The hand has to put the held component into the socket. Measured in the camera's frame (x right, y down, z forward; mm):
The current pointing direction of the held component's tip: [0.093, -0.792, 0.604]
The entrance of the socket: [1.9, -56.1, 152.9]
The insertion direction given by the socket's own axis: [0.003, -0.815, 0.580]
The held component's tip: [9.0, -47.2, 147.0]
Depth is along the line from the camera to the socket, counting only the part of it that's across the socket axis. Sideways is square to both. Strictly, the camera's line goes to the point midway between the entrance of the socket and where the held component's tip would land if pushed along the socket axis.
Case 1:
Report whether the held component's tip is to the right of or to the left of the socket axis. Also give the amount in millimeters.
7.0 mm right
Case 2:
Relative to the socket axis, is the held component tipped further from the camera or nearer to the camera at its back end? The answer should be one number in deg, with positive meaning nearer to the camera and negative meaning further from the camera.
2.2
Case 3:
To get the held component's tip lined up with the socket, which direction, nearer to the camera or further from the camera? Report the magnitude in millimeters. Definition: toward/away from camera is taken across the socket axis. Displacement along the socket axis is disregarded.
0.7 mm nearer
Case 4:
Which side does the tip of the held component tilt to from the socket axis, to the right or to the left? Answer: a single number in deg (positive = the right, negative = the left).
5.1
